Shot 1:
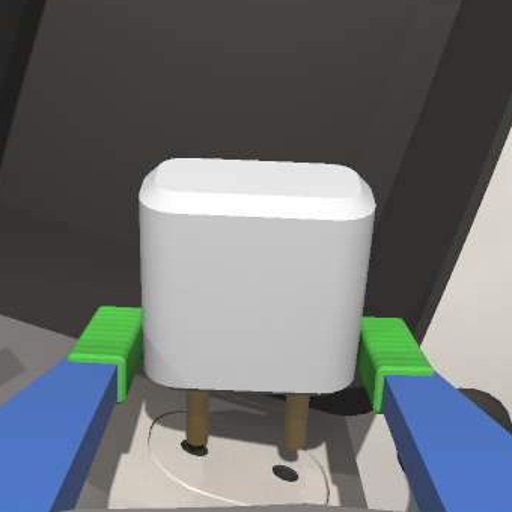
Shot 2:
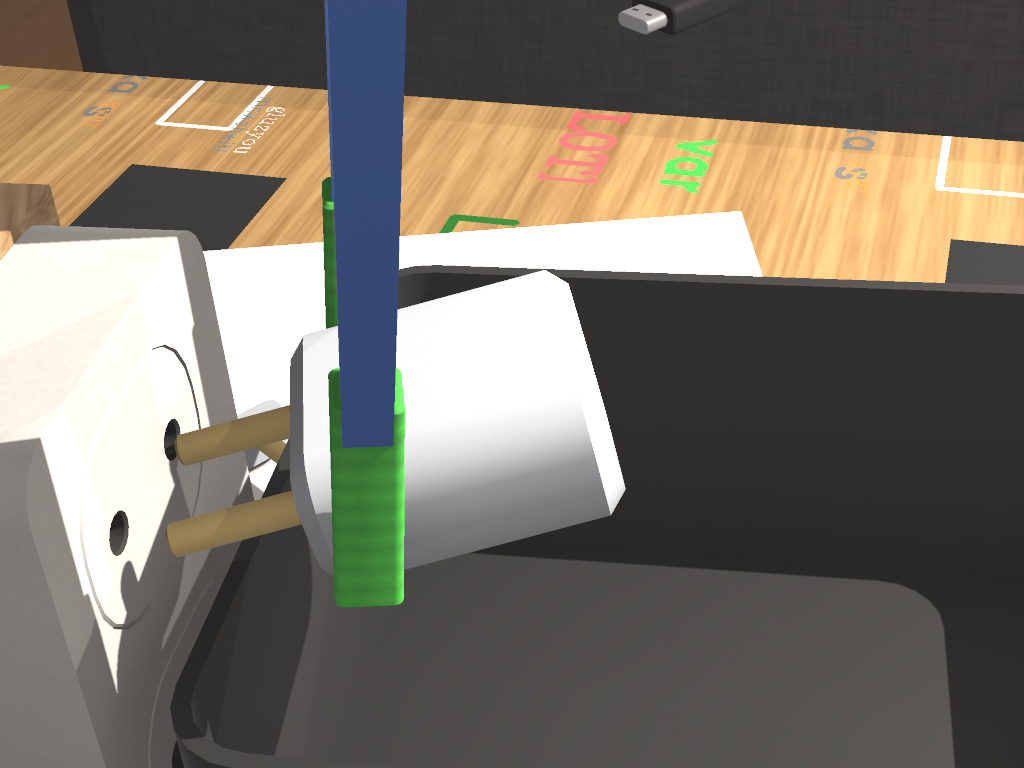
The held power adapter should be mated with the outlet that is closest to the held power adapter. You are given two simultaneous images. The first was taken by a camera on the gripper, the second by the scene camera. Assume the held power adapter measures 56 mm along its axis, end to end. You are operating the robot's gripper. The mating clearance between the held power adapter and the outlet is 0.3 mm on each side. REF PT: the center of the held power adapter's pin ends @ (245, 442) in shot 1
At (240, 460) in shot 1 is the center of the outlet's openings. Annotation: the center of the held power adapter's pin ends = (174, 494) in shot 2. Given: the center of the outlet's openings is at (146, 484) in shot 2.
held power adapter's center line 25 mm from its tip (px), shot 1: (250, 338)
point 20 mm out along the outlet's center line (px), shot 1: (275, 375)
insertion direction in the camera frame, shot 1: [-0.33, 0.90, 0.29]
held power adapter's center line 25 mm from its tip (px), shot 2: (360, 444)
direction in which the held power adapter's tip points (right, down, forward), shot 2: [-0.97, 0.26, 0.04]
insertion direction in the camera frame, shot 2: [-0.98, -0.05, 0.18]
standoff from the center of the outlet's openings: 3 mm
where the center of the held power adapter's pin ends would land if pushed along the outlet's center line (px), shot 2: (149, 492)
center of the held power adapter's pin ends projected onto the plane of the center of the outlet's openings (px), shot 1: (239, 456)
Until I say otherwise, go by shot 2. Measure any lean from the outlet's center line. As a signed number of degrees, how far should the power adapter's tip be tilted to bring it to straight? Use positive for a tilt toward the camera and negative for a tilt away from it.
-6°
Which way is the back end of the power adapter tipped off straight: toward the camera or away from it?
The back end is tipped away from the camera.
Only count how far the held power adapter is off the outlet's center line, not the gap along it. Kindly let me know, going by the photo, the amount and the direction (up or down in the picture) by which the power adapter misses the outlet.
Down, 1 mm
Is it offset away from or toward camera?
Away
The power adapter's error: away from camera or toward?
Away from the camera.
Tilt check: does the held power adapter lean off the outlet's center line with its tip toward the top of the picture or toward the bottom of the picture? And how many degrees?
19 degrees down
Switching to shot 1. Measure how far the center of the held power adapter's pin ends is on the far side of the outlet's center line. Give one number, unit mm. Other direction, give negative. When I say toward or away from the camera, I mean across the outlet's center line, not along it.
1
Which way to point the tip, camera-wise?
Toward the camera.
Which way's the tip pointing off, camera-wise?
Away from the camera.
